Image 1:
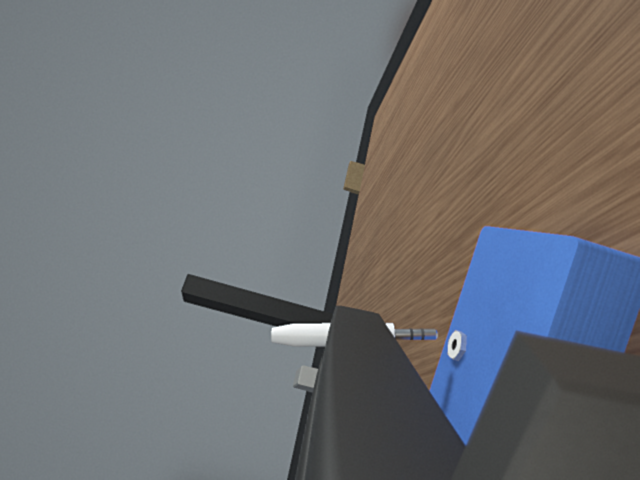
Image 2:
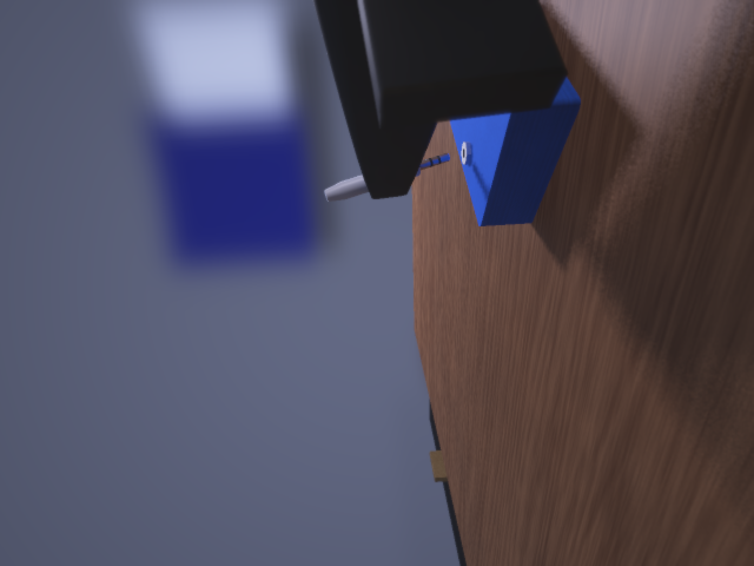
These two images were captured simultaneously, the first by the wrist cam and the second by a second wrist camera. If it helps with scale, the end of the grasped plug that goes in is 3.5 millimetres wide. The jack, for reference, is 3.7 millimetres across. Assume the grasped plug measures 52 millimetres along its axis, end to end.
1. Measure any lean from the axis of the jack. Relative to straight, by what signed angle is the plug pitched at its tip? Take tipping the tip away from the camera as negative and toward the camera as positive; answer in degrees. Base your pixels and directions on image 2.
-11°

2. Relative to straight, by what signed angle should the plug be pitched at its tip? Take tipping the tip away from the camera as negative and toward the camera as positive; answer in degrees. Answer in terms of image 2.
+11°

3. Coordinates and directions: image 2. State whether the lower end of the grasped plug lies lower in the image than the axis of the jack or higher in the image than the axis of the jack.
Lower

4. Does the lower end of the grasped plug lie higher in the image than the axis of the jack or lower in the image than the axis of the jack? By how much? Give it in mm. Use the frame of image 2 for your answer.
Lower, 1.0 mm

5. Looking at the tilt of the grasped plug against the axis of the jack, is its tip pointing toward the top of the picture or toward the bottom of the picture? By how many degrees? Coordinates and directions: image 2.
Up, 13°

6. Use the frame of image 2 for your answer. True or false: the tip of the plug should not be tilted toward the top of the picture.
True

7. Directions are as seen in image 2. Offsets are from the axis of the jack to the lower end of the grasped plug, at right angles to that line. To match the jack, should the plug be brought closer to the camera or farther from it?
Closer
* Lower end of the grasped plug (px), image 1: (436, 334)
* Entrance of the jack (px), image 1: (454, 344)
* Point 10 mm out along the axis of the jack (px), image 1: (424, 336)
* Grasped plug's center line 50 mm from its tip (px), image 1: (279, 335)
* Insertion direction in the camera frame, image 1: [0.95, 0.28, 0.10]
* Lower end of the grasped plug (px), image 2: (448, 156)
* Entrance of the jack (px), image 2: (464, 153)
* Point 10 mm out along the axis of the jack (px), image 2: (439, 154)
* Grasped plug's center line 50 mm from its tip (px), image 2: (331, 194)
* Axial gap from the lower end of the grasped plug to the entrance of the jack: 5.7 mm
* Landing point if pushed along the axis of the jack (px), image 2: (462, 155)
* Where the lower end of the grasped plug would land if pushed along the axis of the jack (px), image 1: (452, 338)
